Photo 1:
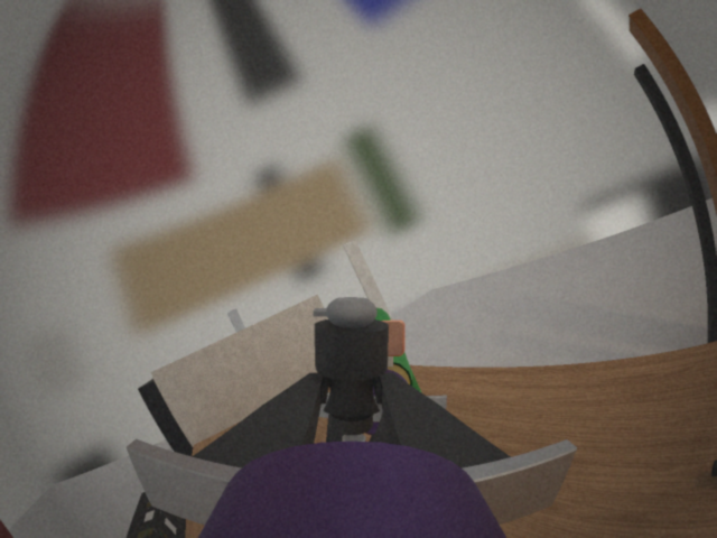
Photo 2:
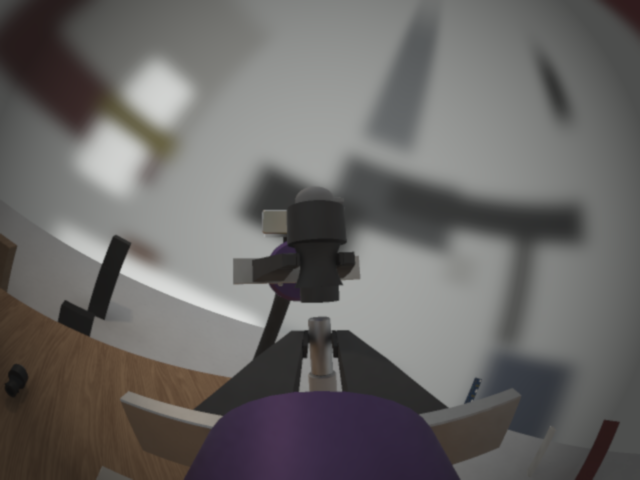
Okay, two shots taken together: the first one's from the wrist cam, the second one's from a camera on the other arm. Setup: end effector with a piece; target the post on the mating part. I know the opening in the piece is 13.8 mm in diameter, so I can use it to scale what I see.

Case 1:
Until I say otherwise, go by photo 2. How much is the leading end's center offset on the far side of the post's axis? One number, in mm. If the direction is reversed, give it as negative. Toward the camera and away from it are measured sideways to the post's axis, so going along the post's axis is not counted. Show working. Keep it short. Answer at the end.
Photo 2: leading end at [320, 301], post at [319, 317]
Photo 1: leading end at [351, 424], post at [354, 437]
Let g be the gap along the axis, d the offset away from photo 2's camera, and s the offset to the right in photo 2
s ≈ 1.2 mm
In photo 2 it looks 9.8 mm out along the axis: 0.99 g + 0.13 d = 9.8
In photo 1 it looks 7.4 mm out along the axis: 0.82 g - 0.56 d + 0.12 s = 7.4
Solving: g = 9.7 mm, d = 1.3 mm
So: 1.3

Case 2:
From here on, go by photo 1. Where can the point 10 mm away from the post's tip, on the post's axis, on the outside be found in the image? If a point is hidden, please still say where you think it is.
[354, 422]

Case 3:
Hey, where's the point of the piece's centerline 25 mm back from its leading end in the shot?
[351, 384]

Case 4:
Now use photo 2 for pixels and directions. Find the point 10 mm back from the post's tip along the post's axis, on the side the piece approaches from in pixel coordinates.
[318, 301]

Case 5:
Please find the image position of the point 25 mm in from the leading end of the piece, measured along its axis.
[317, 260]

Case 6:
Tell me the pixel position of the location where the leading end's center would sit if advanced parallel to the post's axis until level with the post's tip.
[321, 317]

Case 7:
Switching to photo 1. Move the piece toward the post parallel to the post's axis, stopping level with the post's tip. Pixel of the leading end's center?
[351, 438]
